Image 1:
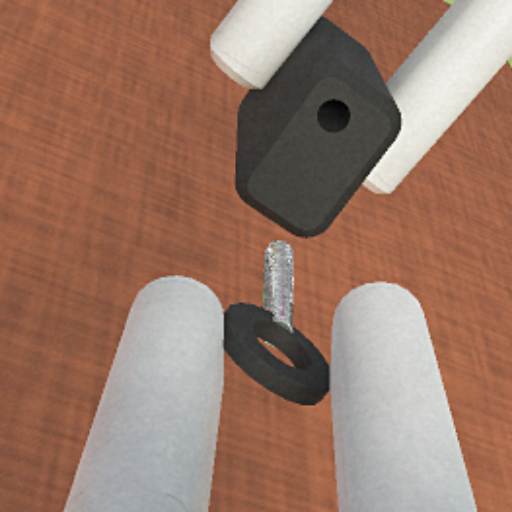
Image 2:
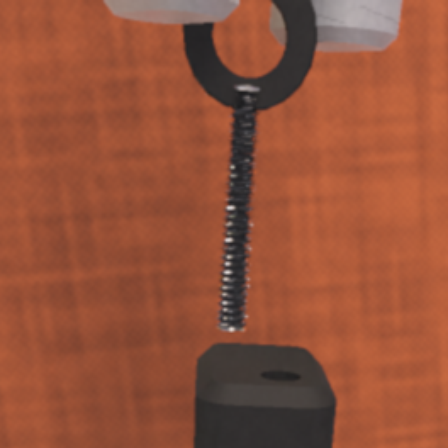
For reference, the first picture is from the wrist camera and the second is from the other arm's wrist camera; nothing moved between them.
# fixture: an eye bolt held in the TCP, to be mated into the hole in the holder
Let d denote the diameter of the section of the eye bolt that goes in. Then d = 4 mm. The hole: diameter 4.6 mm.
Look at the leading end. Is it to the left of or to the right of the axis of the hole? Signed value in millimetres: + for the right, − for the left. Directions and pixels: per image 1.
-10
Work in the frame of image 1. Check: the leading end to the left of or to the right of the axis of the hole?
Left
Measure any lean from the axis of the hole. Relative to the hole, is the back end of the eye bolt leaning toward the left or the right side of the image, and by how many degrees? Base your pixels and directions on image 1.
Toward the left side, 2 degrees
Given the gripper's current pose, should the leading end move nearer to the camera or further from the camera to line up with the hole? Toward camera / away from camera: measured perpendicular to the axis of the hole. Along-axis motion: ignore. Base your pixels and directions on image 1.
Nearer
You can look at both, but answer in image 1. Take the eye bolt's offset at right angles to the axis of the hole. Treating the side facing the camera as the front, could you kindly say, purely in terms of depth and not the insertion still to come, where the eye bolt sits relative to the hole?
Behind it
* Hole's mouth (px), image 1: (333, 116)
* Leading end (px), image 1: (279, 252)
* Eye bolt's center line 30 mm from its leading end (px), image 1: (276, 343)
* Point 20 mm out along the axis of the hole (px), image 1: (345, 157)
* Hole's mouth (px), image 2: (280, 376)
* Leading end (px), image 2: (230, 329)
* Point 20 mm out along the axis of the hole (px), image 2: (293, 175)
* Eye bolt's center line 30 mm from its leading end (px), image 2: (248, 59)
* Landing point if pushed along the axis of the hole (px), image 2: (230, 335)
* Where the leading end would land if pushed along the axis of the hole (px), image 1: (279, 250)
